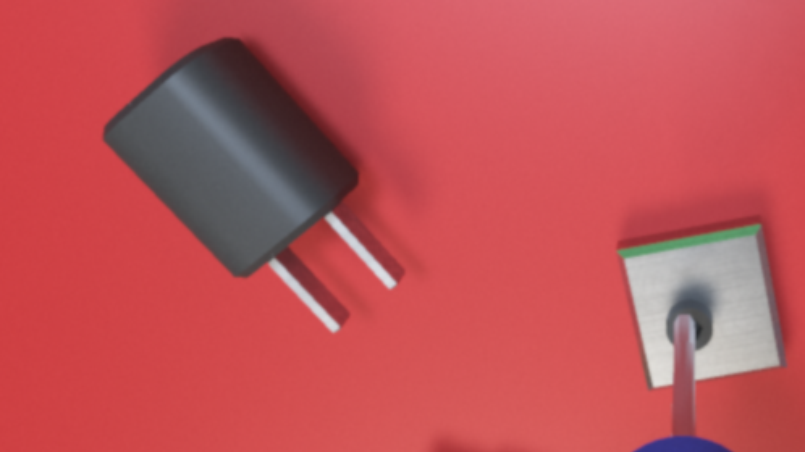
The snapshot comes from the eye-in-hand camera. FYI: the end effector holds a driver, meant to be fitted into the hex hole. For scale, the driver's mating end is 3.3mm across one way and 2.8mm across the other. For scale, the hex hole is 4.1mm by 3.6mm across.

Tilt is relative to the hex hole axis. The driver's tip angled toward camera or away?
toward
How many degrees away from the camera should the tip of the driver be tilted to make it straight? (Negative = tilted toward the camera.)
3.0°
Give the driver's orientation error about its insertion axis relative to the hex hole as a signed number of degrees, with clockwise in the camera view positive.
11.3°
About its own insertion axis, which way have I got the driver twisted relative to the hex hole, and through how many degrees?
Clockwise, through 11.3 degrees.
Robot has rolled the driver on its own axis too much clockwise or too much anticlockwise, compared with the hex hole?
clockwise
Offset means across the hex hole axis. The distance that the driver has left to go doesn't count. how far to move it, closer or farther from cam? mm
farther, 5 mm
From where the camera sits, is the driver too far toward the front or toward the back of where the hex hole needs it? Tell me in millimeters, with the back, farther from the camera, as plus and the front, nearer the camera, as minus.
-5 mm
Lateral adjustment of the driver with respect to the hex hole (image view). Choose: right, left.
Right
